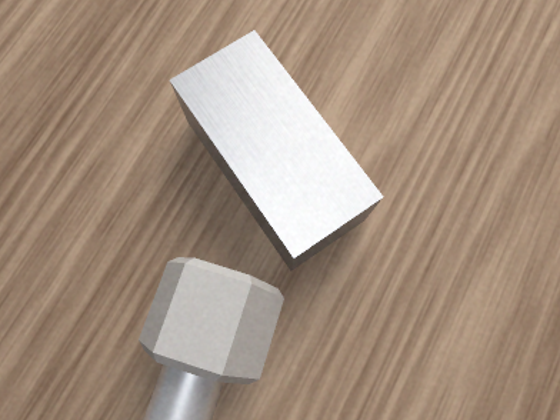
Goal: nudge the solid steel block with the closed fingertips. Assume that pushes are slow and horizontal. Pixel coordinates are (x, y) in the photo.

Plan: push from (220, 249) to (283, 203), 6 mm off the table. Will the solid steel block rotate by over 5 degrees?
Yes

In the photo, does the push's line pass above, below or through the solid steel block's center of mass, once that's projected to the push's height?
Below it

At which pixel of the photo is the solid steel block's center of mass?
(273, 155)
